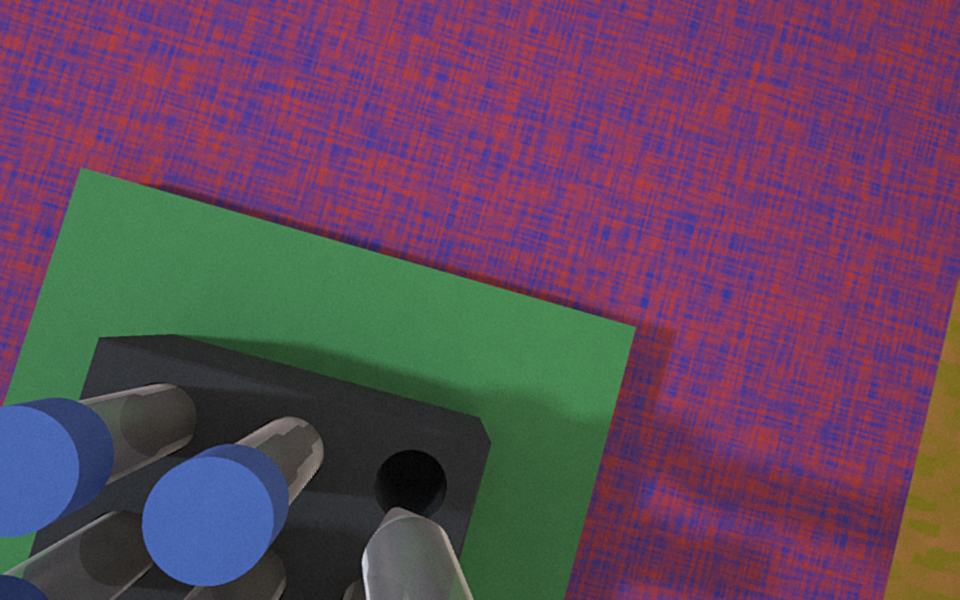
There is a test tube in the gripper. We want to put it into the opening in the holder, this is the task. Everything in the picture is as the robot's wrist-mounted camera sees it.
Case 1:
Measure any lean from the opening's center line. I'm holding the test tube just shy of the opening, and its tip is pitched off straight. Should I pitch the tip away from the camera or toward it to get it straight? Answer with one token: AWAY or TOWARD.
AWAY

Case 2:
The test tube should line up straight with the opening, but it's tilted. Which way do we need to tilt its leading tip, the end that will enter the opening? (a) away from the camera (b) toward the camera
a

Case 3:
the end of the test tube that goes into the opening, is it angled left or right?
left

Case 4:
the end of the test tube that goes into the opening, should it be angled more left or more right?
right

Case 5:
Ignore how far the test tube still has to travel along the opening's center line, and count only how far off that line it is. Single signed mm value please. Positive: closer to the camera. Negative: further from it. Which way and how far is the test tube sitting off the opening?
-1.9

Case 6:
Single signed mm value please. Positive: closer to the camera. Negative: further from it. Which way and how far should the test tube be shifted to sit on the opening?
1.9

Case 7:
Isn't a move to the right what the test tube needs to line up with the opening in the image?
Yes

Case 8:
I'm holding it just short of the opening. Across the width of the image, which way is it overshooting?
To the left.
